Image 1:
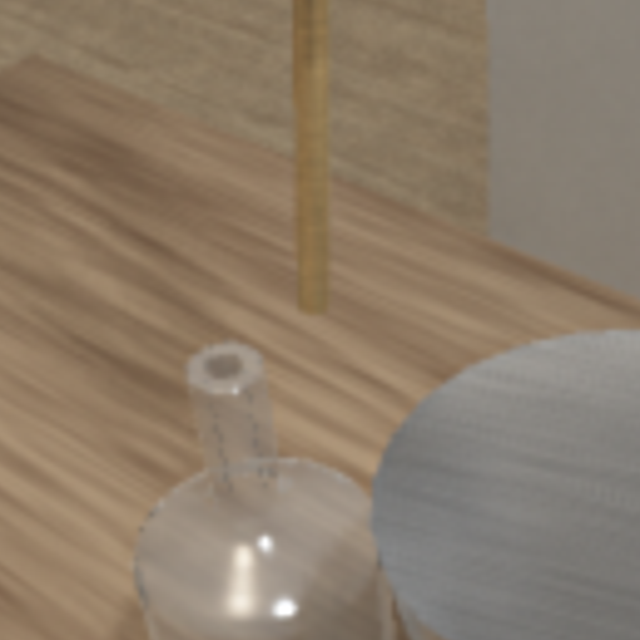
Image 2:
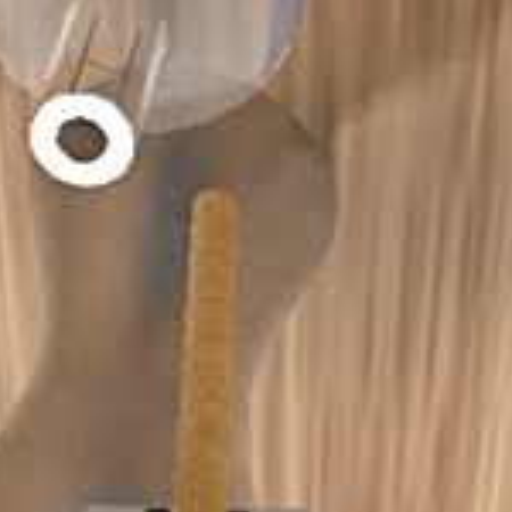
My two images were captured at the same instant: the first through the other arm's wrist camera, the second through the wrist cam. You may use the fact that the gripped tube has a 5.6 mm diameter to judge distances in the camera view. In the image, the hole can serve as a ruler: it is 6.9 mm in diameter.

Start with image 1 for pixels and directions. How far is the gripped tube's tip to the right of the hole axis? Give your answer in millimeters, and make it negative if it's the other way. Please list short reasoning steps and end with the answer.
Leading end at (313, 305), hole at (223, 366)
Gap along the axis ≈ 4.8 mm
Pushed straight in, it lands at (315, 327)
Its miss has a component of 96.7 px to the right
Scale that way ≈ 5.67 px/mm
Offset = 96.7 / 5.67 = 17.1 mm
=> 17.1

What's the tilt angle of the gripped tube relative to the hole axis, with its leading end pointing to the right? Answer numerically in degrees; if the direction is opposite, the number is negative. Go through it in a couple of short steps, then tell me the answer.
Leading end at (313, 305)
50 mm back along its center line: (311, 30)
If it were straight, that would be at (279, 34)
The difference has a component of 32.3 px to the right
At about 6.69 px/mm, that's 32.3 / 6.69 = 4.8 mm
Its back end leans asin(4.8 / 50) = 6° that way, so its leading end points to the left
=> -6

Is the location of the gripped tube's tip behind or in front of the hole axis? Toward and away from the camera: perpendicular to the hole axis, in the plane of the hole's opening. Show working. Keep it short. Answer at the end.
Image 1: leading end at (313, 305), hole at (223, 366)
Image 2: leading end at (215, 207), hole at (82, 140)
Let g be the gap along the axis, d the offset away from image 1's camera, and s the offset to the right in image 1
s ≈ 17.1 mm
In image 1 it looks 7.5 mm out along the axis: 0.79 g + 0.62 d - 0.03 s = 7.5
In image 2 it looks 2.8 mm out along the axis: 0.53 g - 0.78 d + 0.33 s = 2.8
Solving: g = 4.7 mm, d = 6.9 mm
=> Behind
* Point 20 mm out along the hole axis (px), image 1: (206, 271)
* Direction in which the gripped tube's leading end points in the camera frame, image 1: [0.01, 0.67, 0.74]
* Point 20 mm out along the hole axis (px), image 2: (55, 226)
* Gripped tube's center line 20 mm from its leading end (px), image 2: (210, 307)
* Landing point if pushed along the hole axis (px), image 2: (219, 187)

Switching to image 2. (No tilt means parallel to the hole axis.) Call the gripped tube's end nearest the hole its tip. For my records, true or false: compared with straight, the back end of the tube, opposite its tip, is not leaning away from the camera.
False

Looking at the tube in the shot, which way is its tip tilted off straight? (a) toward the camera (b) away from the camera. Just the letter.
a

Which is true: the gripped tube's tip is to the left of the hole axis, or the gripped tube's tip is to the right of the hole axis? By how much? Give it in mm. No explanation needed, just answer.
18.3 mm right

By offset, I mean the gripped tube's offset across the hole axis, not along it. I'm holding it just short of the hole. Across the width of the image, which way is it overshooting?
To the right.
